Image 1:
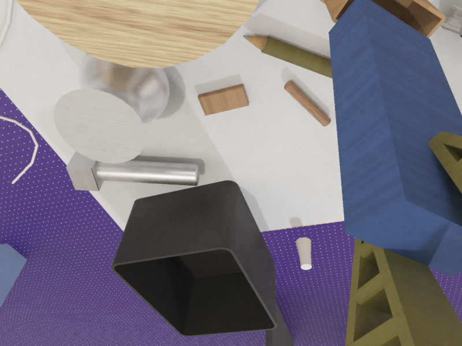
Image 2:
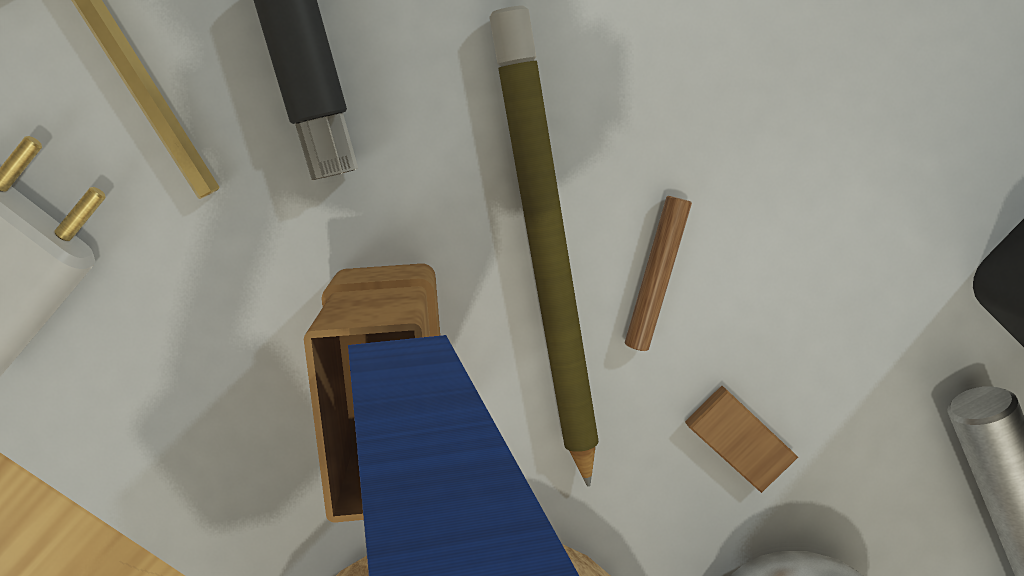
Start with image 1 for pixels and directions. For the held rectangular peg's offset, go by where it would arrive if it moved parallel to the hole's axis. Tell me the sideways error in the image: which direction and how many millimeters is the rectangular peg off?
Left, 3.3 mm
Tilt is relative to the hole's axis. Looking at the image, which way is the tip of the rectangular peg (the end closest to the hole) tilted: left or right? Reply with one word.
right
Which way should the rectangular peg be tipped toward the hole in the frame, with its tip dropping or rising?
dropping
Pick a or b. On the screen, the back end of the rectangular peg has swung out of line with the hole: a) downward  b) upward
a
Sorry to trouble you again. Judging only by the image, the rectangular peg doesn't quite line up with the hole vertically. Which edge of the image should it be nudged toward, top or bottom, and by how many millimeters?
Top, 6.3 mm
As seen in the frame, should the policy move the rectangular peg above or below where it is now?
Above
